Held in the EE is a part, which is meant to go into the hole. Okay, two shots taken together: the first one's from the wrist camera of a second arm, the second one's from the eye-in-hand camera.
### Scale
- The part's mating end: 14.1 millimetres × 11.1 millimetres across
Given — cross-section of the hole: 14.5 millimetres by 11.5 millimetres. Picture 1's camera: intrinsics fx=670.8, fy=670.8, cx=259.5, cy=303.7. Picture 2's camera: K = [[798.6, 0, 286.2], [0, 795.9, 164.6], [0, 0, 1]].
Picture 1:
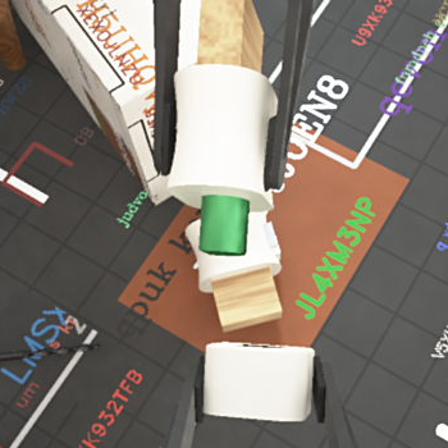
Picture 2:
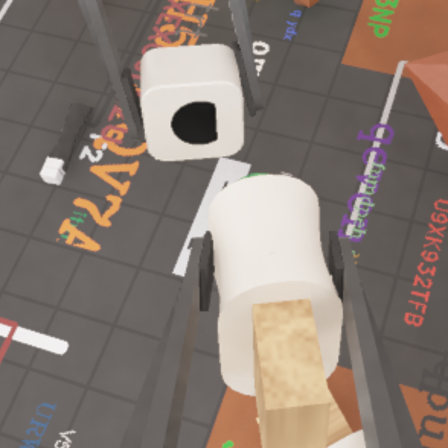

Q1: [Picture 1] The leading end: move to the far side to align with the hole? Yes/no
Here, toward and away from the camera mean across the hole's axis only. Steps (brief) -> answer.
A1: Picture 1: leading end at (219, 253), hole at (256, 346)
Picture 2: leading end at (257, 193), hole at (199, 123)
Let g be the gap along the axis, d the offset away from picture 1's camera, and s the offset to the right in picture 1
s ≈ -10.9 mm
In picture 1 it looks 23.1 mm out along the axis: 1.0 g + 0.04 d = 23.1
In picture 2 it looks 17.5 mm out along the axis: 0.64 g + 0.75 d + 0.15 s = 17.5
Solving: g = 22.9 mm, d = 6.0 mm
So: No

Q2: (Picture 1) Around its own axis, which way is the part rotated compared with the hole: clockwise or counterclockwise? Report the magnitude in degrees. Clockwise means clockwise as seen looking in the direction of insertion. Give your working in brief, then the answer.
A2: Across its leading end, its midline runs from (199, 252) to (239, 254)
Matched to the hole, that would run from (199, 252) to (239, 254)
So it's rolled about 0°
So: 0°
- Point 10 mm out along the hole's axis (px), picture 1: (259, 306)
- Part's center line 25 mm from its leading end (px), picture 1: (225, 157)
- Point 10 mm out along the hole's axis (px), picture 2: (202, 150)
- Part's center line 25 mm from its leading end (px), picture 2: (270, 277)
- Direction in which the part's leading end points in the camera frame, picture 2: [-0.14, -0.68, 0.72]
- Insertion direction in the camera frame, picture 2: [-0.14, -0.68, 0.72]
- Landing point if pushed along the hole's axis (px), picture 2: (247, 130)
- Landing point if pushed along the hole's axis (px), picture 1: (213, 342)

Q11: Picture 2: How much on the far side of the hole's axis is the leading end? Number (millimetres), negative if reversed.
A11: 4.1
